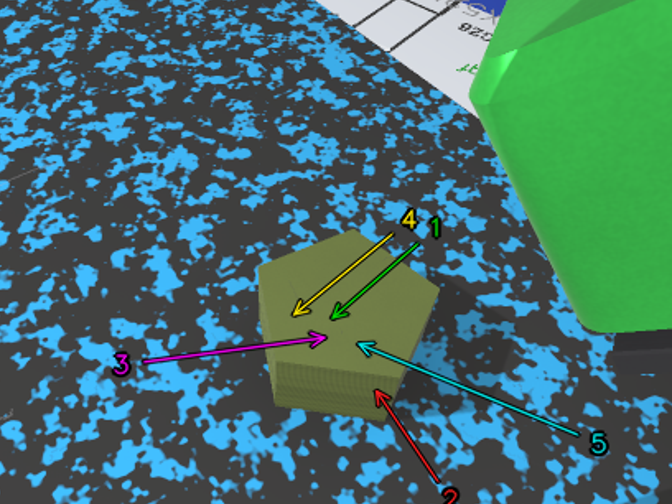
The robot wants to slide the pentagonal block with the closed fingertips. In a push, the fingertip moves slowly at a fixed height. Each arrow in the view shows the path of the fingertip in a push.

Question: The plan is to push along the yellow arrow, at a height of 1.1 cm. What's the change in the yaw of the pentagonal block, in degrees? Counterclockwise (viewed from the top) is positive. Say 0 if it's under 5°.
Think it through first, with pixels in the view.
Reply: The push goes from [392, 234] to [294, 314].
In the view, it goes mostly left.
The center of mass is at [340, 327].
The push's line passes above the center of mass.
Pushing left, above the center of mass, turns it counterclockwise.
Answer: 49
